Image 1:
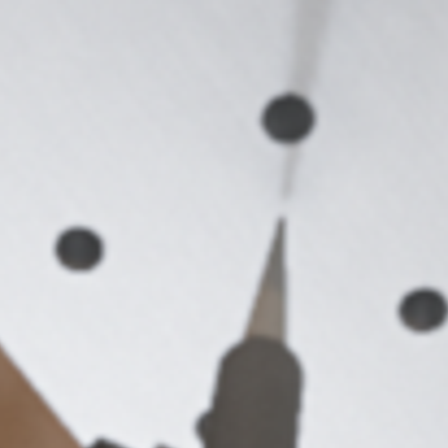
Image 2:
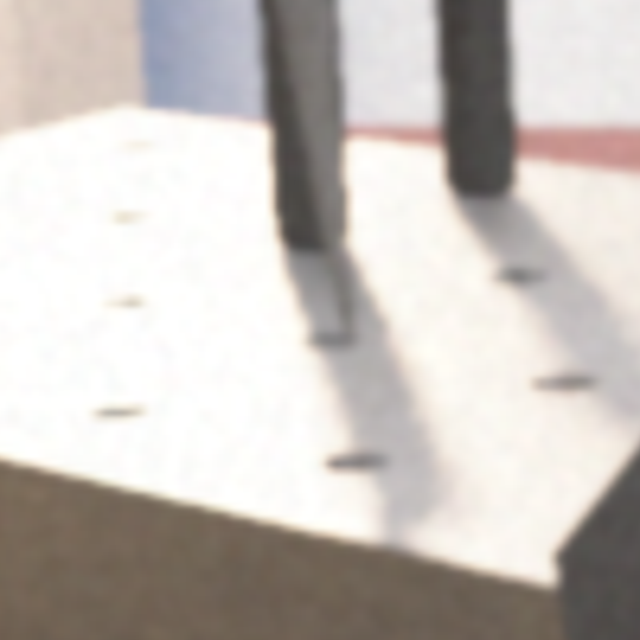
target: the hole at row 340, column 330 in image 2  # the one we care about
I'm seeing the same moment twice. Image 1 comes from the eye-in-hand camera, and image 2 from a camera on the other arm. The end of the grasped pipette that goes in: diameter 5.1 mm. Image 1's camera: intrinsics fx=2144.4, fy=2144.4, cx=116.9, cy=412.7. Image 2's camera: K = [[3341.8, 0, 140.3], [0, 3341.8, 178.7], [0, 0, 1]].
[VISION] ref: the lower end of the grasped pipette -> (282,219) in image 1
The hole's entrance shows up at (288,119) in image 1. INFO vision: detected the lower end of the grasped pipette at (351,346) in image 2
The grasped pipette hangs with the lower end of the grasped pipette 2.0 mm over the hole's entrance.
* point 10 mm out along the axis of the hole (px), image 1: (289,159)
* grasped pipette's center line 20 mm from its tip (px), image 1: (270,299)
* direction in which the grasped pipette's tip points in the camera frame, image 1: [0.12, -0.45, 0.88]
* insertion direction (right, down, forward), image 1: [0.05, -0.50, 0.87]
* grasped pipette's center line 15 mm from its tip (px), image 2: (327,173)
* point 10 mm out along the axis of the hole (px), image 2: (323,229)
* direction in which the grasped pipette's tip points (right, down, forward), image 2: [0.14, 0.97, 0.17]
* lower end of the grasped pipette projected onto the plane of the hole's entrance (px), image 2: (352,369)
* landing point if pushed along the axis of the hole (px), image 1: (281,211)
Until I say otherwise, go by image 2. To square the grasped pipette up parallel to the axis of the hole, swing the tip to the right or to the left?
left
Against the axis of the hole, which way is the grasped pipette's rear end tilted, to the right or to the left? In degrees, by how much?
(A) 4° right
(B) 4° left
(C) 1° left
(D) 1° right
B
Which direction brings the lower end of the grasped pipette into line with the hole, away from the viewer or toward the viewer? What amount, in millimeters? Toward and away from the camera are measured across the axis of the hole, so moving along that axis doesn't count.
away, 9.9 mm
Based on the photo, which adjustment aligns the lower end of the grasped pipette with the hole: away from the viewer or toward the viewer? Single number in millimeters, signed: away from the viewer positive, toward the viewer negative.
9.9
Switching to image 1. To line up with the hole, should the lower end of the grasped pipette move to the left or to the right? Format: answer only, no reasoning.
right
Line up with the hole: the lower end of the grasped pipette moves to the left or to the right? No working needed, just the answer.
right
